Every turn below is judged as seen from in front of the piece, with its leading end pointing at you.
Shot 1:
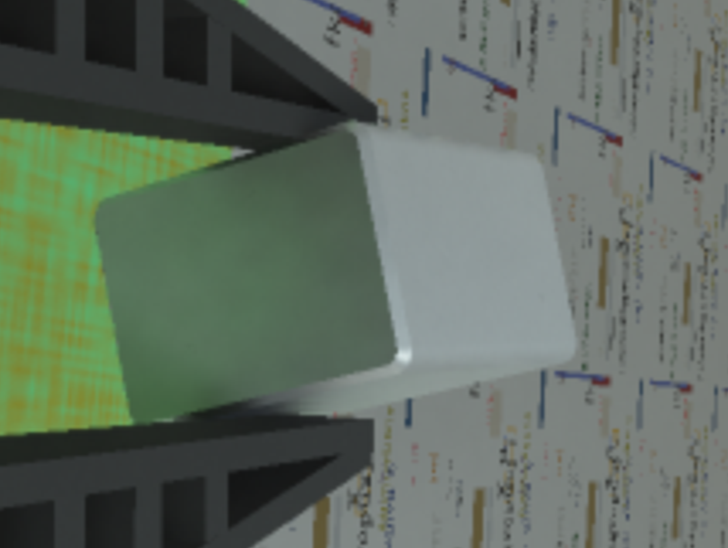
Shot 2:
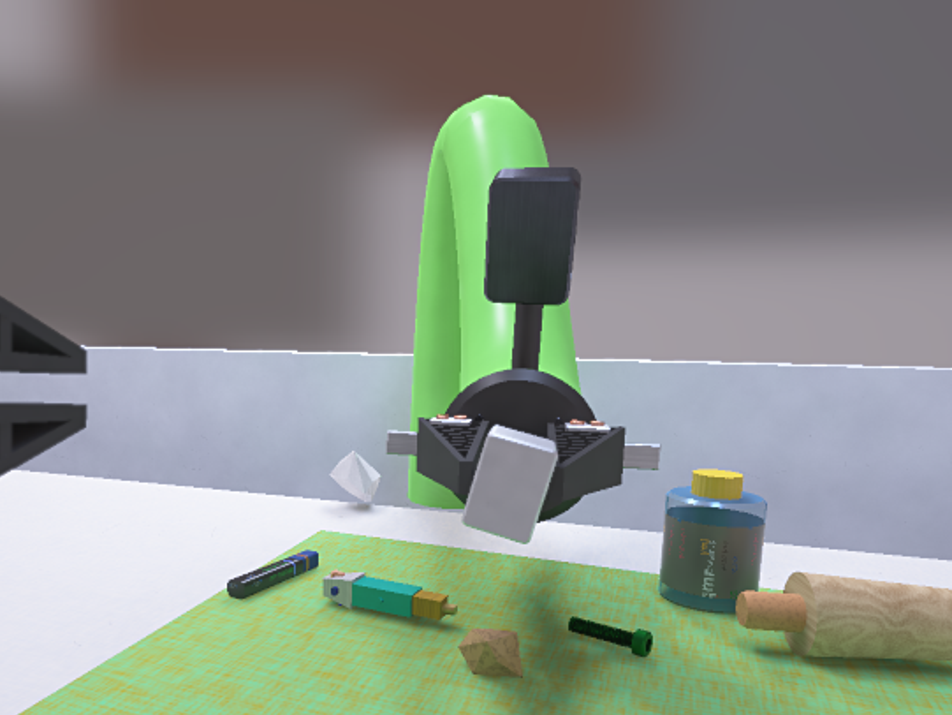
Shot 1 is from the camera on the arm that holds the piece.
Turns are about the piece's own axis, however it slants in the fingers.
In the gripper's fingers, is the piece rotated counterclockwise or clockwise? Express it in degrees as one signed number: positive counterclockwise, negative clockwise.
-14
